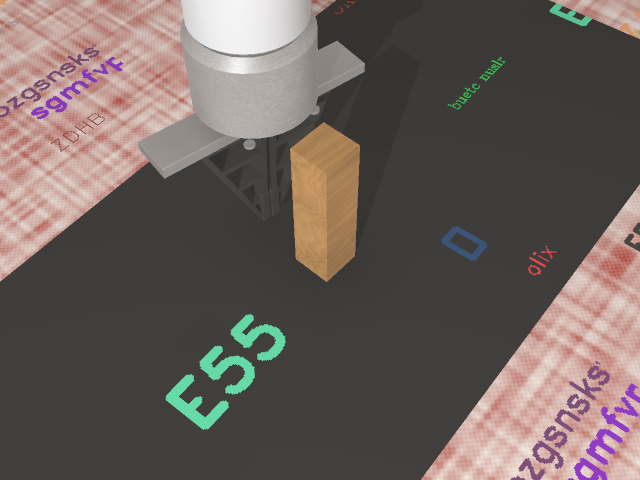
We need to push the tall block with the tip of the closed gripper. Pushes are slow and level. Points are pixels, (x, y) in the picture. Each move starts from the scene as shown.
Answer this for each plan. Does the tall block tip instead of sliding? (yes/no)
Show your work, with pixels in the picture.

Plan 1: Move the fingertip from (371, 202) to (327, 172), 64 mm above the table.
Center of mass: (325, 206)
The push is 64 mm up, and the edge of the base is 10 mm past the center of mass.
Tipping takes table friction over about 0.2, and most tables have more.
Answer: yes

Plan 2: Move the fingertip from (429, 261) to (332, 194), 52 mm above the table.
Center of mass: (325, 206)
The push is 52 mm up, and the edge of the base is 10 mm past the center of mass.
Tipping takes table friction over about 0.2, and most tables have more.
Answer: yes
